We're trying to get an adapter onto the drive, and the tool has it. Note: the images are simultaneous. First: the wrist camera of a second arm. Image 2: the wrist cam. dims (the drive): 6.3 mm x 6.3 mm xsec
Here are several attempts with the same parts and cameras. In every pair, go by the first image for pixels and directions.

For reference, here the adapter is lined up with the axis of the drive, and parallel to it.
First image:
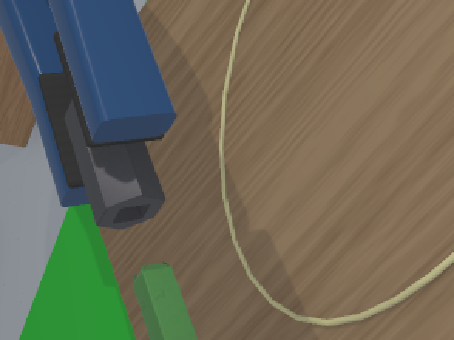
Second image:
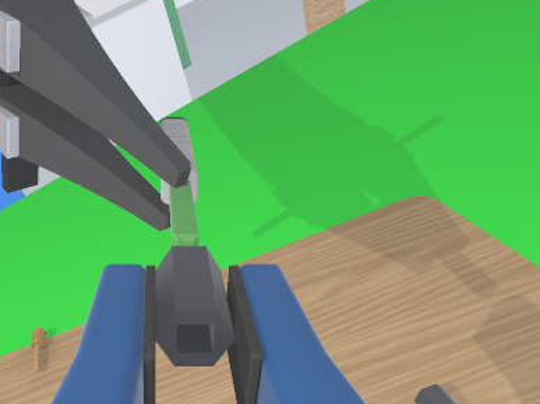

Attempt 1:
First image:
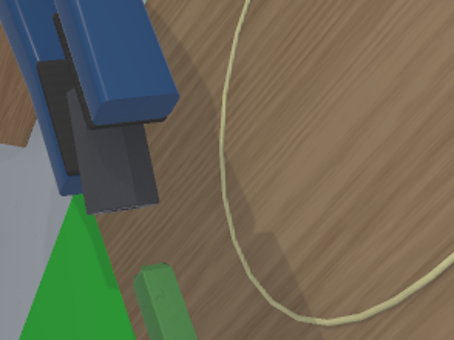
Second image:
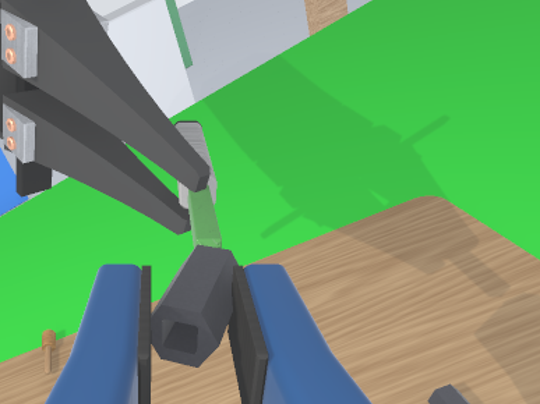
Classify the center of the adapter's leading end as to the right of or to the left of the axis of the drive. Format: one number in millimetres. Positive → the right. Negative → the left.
-1.3

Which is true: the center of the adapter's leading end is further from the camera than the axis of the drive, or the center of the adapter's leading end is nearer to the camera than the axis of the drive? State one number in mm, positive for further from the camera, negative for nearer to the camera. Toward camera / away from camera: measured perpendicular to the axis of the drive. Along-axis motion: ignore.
-0.9

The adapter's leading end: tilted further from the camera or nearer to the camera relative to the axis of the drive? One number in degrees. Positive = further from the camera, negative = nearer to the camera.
18

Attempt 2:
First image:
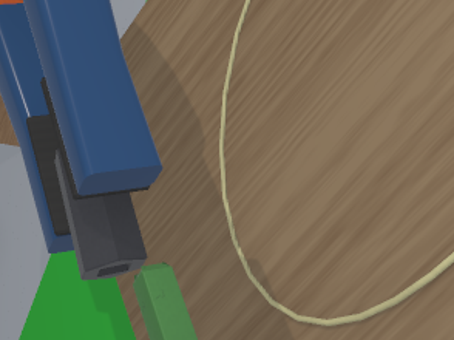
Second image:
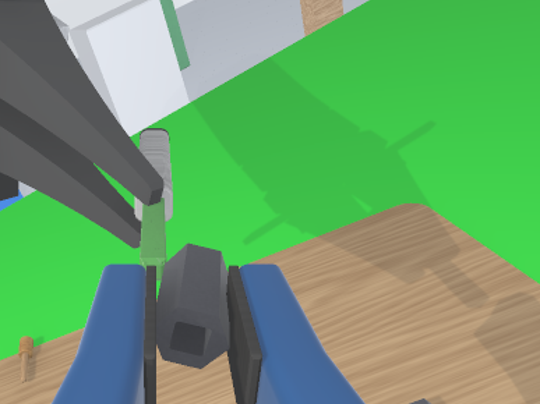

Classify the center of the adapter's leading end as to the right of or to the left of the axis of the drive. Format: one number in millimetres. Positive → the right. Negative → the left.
-6.7

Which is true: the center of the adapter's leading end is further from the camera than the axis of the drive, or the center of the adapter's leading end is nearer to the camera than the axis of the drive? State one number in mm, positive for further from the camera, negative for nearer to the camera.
8.0

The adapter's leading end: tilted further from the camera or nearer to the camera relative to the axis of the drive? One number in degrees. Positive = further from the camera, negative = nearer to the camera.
7
